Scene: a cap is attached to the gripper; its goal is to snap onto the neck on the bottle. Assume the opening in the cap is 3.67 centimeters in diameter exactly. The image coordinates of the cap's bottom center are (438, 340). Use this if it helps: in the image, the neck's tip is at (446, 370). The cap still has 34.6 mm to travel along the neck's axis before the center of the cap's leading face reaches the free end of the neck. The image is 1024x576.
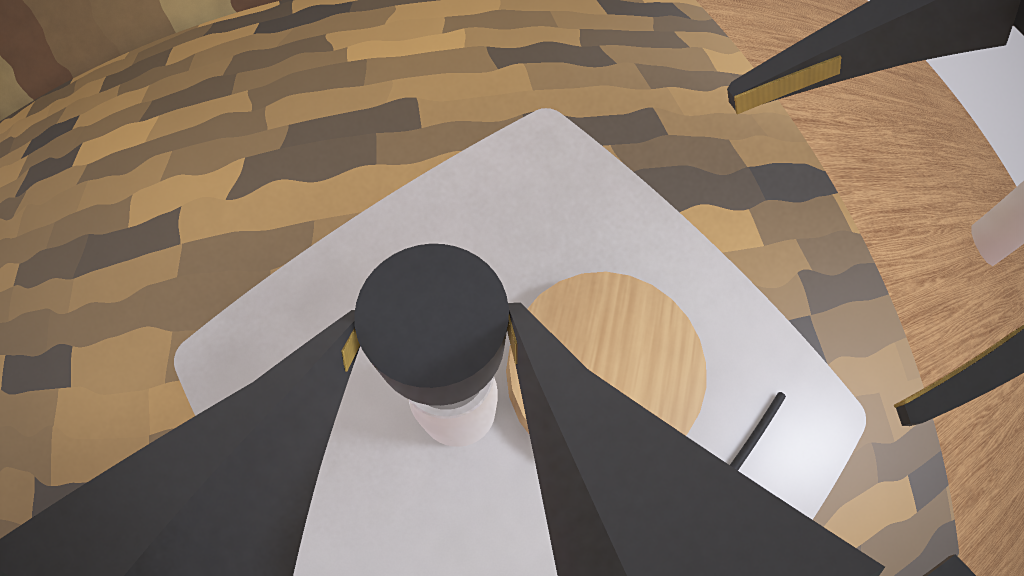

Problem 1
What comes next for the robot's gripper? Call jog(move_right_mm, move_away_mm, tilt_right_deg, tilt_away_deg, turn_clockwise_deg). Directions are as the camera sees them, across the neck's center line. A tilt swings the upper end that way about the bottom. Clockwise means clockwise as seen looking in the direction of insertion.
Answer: jog(-0.1, 0.0, 0, 0, 0)
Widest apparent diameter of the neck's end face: 92 px
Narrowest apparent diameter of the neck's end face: 88 px
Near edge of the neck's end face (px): (458, 414)
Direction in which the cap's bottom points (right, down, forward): [-0.06, 0.44, 0.90]
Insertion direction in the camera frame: [-0.06, 0.44, 0.90]
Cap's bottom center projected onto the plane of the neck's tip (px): (446, 370)
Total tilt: 0 degrees
